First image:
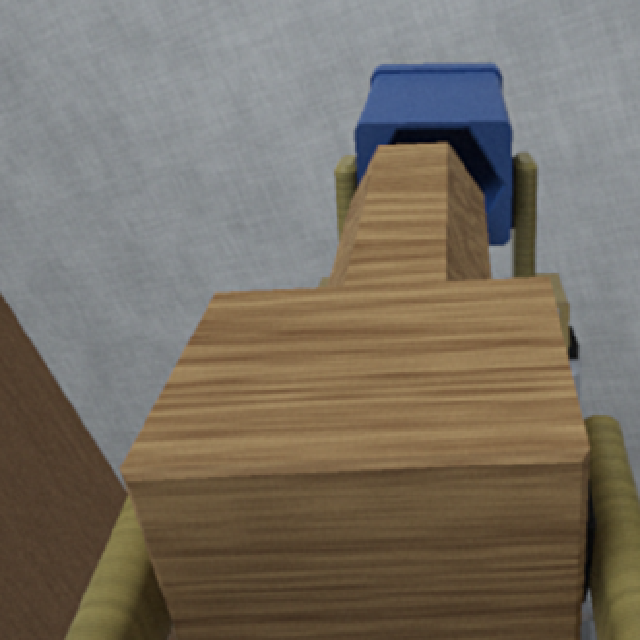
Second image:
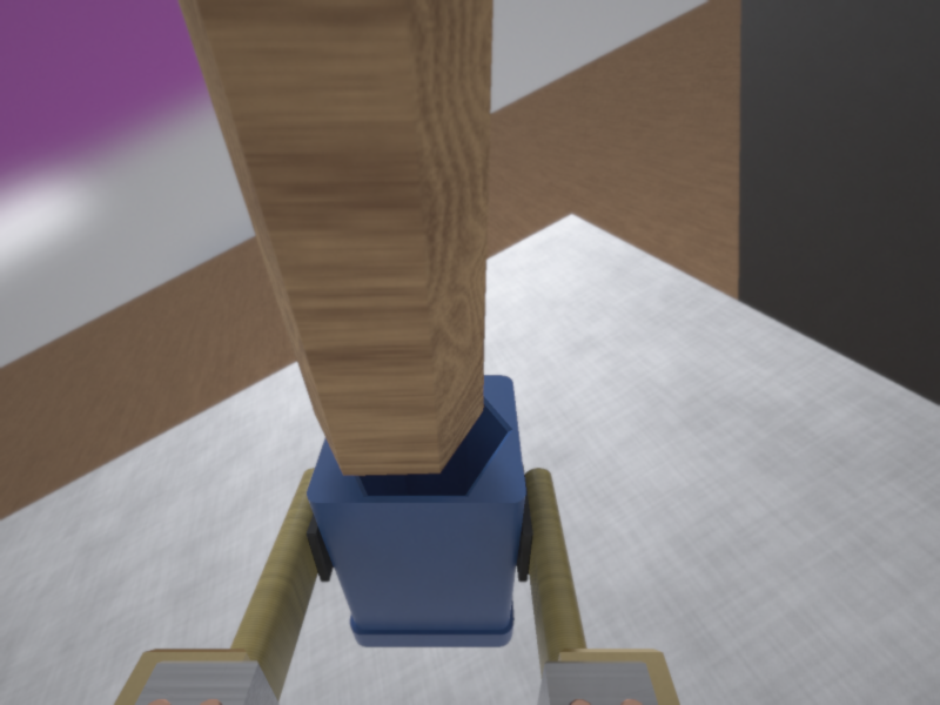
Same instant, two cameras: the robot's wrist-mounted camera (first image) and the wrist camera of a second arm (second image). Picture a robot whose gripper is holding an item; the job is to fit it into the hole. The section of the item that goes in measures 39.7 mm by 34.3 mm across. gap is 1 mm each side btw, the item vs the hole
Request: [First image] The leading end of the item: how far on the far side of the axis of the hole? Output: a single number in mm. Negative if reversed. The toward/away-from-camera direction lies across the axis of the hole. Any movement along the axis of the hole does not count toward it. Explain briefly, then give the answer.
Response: The first image: tip at (417, 198), hole at (435, 187)
The second image: tip at (399, 412), hole at (423, 429)
Let g be the gap along the axis, d the offset away from the first image's camera, and s the offset to the right in the first image
s ≈ -5.1 mm
In the first image it looks 3.6 mm out along the axis: 0.37 g + 0.93 d + 0.03 s = 3.6
In the second image it looks 4.6 mm out along the axis: 0.68 g - 0.71 d - 0.19 s = 4.6
Solving: g = 6.7 mm, d = 1.4 mm
So: 1.4
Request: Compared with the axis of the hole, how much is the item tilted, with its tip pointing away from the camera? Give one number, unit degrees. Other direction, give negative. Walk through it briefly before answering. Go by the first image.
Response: Tip at (417, 198)
50 mm back along its center line: (408, 284)
If it were straight, that would be at (408, 278)
The difference has a component of 6.5 px further from the camera
At about 3.68 px/mm, that's 6.5 / 3.68 = 1.8 mm
Its rear end leans asin(1.8 / 50) = 2° that way, so its tip points nearer to the camera
So: -2
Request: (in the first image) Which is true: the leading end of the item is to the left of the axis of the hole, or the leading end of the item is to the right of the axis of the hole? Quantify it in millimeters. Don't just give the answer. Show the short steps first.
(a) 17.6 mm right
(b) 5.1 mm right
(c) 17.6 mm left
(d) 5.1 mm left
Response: Tip at (417, 198), hole at (435, 187)
Gap along the axis ≈ 6.7 mm
Pushed straight in, it lands at (418, 190)
Its miss has a component of 16.5 px to the left
Scale that way ≈ 3.26 px/mm
Offset = 16.5 / 3.26 = 5.1 mm
So: d
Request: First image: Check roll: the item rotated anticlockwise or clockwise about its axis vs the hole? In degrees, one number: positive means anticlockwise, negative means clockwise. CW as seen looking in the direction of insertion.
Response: 2
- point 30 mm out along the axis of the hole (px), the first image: (432, 228)
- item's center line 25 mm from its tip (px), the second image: (386, 327)
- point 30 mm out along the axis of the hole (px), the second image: (413, 329)
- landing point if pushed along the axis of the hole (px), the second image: (401, 431)
